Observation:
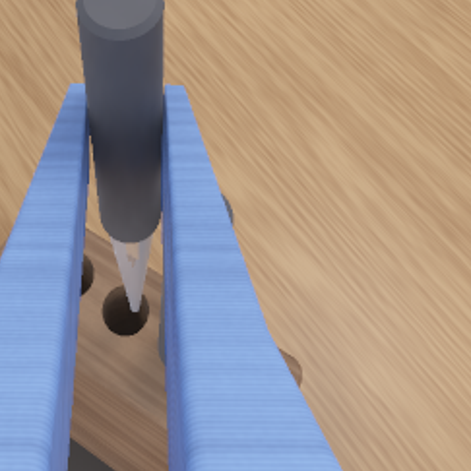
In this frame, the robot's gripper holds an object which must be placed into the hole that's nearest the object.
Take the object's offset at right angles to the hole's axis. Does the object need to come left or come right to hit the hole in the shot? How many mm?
Left, 2.2 mm
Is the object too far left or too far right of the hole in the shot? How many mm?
Right, 2.2 mm
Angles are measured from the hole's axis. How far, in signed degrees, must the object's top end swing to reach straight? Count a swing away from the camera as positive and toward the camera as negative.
+2°
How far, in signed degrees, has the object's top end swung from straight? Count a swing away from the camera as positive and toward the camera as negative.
-2°
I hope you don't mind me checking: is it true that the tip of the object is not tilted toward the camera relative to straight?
Yes
